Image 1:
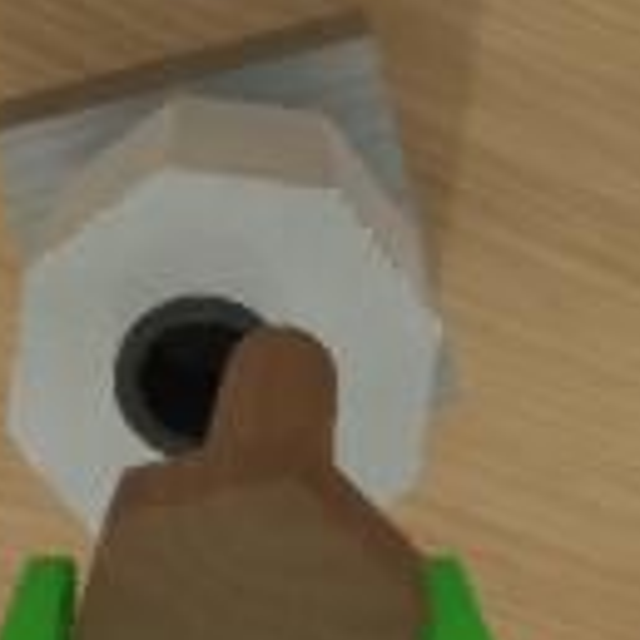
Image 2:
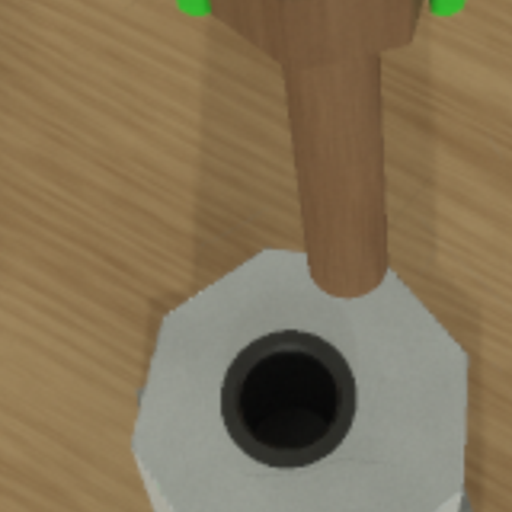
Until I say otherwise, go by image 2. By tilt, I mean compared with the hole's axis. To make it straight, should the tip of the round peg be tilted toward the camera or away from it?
The tip should be tilted 4° away from the camera.
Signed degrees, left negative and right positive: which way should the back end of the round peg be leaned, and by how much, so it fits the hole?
+3°
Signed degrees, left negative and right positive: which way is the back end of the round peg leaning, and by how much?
-3°
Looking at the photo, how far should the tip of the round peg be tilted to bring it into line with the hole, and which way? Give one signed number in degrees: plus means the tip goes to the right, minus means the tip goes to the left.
-3°
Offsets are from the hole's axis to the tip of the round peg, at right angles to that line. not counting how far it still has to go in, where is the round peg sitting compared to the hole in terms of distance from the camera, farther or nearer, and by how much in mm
farther, 10 mm
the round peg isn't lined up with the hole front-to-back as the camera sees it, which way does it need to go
forward, toward the camera
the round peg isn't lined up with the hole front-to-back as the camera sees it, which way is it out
back, away from the camera
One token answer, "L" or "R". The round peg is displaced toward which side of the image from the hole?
R
